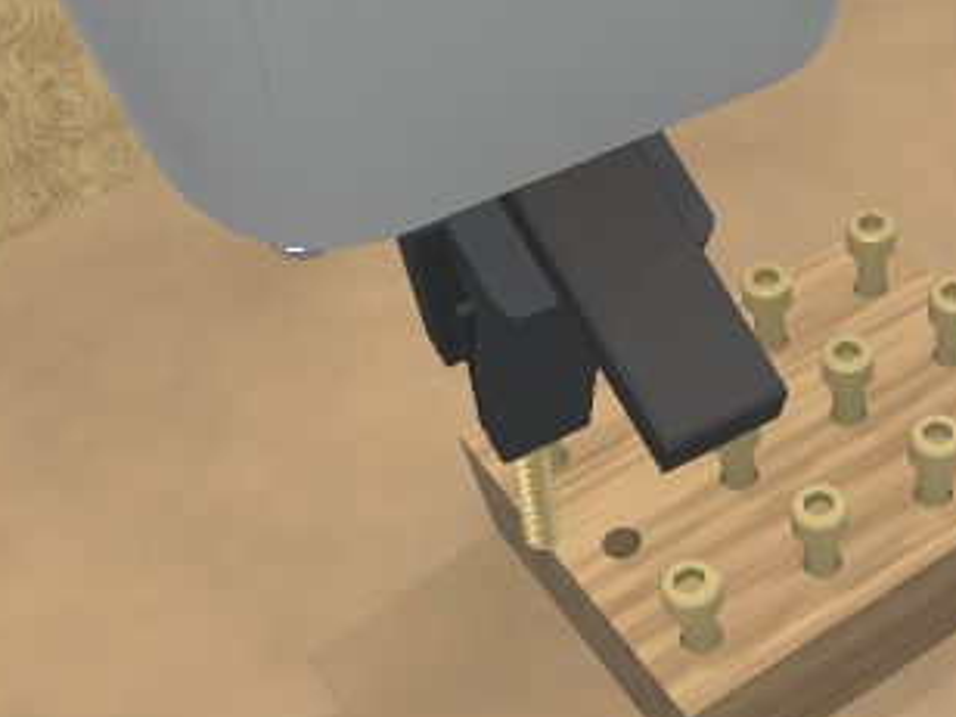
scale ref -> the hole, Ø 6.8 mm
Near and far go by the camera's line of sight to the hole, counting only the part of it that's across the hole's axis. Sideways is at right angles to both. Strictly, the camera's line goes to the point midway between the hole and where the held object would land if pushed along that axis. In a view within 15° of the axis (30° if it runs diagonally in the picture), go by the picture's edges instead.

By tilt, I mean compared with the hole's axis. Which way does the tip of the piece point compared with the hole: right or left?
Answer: Left
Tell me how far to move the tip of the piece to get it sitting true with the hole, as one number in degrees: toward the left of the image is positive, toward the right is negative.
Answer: -8°
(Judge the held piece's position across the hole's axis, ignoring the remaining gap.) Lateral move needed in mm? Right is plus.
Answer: 11.8 mm
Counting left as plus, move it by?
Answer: -11.8 mm
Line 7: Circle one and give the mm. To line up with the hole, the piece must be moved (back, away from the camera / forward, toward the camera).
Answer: Back, away from the camera, 2.8 mm
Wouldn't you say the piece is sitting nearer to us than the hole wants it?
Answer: Yes
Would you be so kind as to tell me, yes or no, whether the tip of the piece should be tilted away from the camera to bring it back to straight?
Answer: Yes
